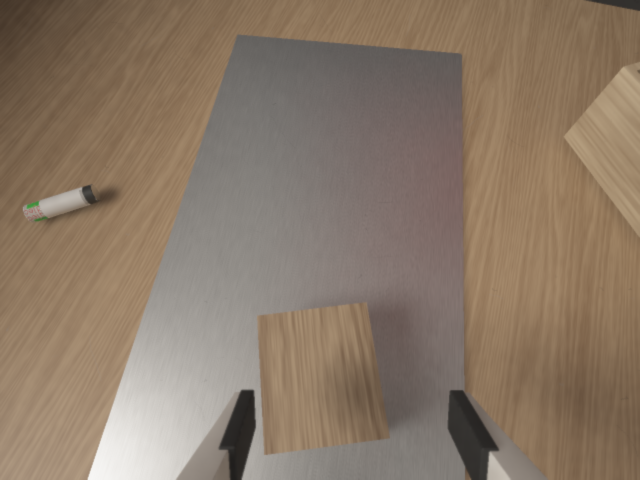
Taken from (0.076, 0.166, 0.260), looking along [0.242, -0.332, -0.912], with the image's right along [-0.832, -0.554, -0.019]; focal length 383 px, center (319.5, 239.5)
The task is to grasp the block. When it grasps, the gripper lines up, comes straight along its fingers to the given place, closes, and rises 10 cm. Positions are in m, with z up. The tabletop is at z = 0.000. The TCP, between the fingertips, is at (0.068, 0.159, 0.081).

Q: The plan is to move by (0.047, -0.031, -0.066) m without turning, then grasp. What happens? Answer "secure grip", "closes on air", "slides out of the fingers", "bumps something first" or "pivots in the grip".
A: secure grip
